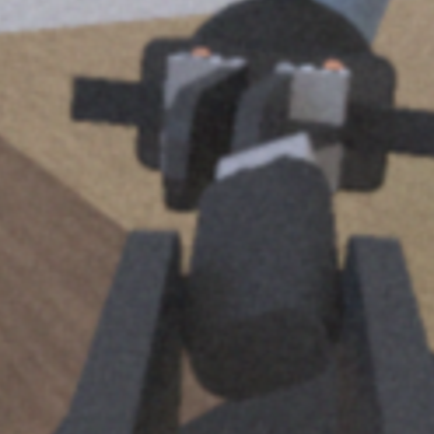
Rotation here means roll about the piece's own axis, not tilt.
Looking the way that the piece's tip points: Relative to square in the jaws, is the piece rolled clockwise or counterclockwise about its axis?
Counterclockwise

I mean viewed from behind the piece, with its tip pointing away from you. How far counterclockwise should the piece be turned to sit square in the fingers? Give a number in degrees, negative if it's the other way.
-21

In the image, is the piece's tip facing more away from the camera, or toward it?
Away
